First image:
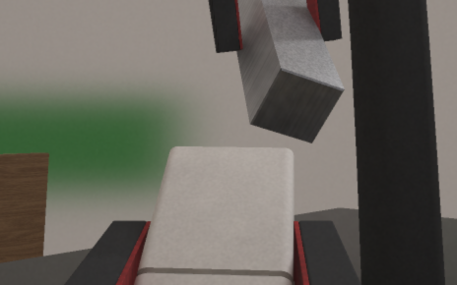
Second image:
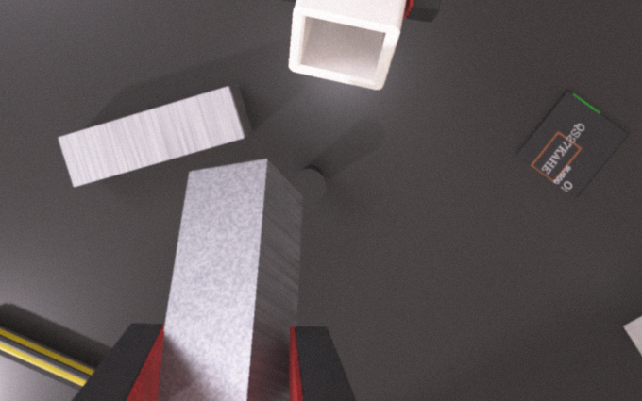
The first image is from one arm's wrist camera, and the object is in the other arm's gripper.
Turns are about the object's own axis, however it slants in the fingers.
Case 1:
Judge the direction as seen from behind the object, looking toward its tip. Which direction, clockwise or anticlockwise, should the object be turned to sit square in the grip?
clockwise
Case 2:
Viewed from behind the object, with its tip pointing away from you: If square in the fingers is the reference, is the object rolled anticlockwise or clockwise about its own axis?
anticlockwise
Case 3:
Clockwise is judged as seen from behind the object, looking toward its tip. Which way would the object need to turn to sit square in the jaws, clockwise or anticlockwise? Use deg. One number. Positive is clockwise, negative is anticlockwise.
26
